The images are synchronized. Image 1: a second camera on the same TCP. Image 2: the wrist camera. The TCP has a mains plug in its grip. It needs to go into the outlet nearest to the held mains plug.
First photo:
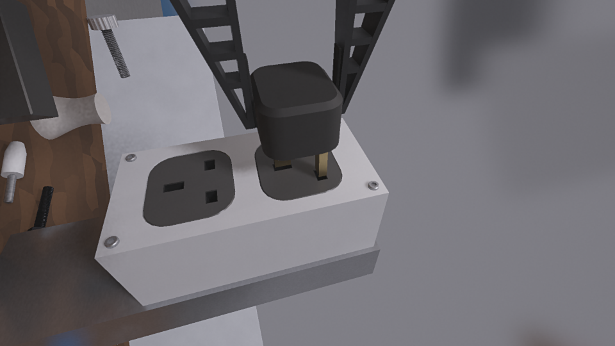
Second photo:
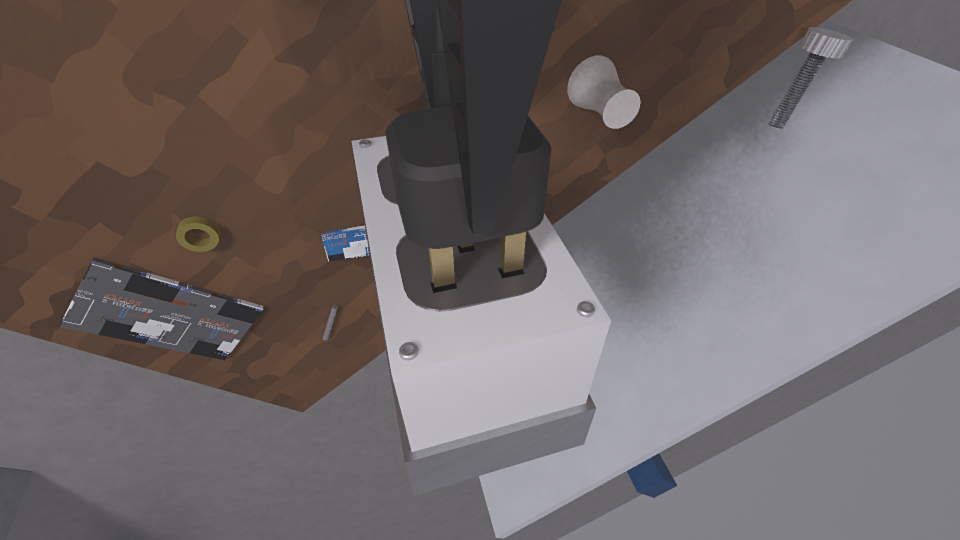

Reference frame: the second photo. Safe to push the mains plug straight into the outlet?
Yes. It's lined up and straight, so guide it straight in.
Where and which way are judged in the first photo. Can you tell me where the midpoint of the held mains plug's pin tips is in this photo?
(296, 161)
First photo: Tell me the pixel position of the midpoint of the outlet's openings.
(296, 163)
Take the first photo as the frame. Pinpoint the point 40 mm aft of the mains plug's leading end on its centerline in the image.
(293, 91)
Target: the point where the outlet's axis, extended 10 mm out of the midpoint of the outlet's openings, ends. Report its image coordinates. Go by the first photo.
(295, 148)
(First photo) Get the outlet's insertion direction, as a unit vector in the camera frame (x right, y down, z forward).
[0.00, 0.71, 0.70]
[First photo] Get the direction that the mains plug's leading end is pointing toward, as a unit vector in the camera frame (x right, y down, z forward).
[0.00, 0.71, 0.70]
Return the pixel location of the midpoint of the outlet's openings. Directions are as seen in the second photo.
(469, 257)
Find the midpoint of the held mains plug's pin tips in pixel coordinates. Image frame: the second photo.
(470, 254)
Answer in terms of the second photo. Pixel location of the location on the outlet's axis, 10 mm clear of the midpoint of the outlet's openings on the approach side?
(469, 234)
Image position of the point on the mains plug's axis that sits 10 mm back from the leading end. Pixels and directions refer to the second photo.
(469, 231)
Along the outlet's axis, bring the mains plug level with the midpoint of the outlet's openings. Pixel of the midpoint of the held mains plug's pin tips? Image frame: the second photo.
(470, 257)
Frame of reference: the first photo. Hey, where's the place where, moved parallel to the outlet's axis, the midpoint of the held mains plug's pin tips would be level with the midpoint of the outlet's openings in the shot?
(296, 163)
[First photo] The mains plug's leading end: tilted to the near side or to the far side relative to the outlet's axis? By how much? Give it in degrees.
far side, 0.1°
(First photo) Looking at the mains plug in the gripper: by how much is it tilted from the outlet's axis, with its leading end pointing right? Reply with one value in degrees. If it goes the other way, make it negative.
0.1
